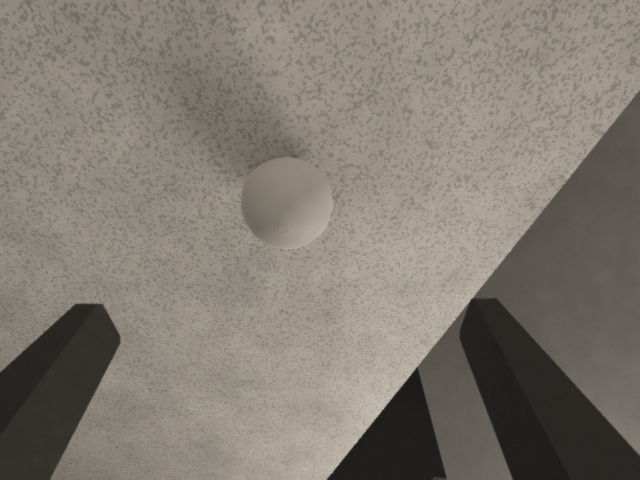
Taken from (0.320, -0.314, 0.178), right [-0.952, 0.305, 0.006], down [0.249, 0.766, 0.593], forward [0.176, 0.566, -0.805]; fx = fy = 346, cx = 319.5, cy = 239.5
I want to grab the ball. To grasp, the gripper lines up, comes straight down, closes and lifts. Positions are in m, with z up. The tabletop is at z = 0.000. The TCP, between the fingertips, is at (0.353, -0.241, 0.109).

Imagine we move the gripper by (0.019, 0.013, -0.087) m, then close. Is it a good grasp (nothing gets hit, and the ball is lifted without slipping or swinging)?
Yes.
